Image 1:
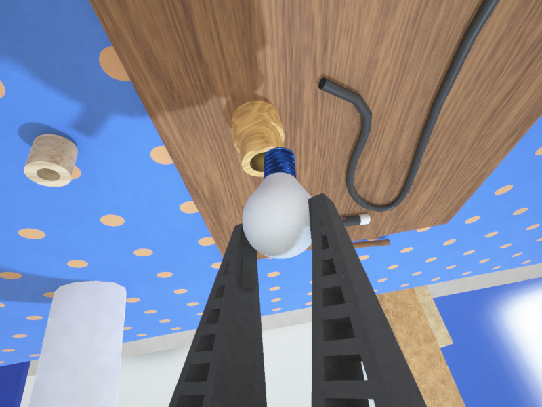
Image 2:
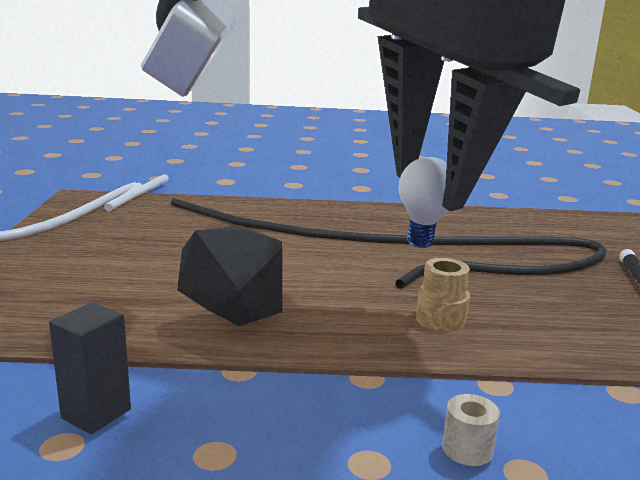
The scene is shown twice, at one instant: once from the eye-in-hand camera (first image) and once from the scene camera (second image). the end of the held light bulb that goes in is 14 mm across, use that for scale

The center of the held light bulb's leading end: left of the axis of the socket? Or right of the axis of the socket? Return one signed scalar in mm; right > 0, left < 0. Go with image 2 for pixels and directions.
-15.1

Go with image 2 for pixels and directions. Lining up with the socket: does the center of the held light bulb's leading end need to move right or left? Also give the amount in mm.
15.1 mm right

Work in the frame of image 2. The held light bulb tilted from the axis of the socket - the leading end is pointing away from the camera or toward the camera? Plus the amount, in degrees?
10 degrees away

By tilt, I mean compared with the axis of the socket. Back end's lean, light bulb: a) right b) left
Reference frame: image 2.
a

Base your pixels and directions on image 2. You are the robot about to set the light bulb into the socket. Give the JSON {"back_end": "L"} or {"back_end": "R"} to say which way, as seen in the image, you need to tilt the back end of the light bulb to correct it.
{"back_end": "L"}

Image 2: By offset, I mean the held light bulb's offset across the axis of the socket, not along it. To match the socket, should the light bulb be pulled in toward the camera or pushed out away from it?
Pulled in
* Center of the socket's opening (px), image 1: (264, 162)
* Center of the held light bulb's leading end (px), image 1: (279, 156)
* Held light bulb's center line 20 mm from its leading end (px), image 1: (280, 194)
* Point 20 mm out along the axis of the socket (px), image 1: (271, 194)
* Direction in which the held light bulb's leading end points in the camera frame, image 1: [0.00, -0.86, 0.52]
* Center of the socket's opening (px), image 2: (447, 266)
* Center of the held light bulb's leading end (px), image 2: (420, 241)
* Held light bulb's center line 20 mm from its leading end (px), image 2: (425, 207)
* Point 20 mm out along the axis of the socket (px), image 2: (451, 230)
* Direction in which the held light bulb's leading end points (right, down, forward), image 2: [-0.07, 0.85, 0.52]
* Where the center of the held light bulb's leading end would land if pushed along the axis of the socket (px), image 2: (418, 260)
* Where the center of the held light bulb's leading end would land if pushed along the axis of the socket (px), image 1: (275, 139)
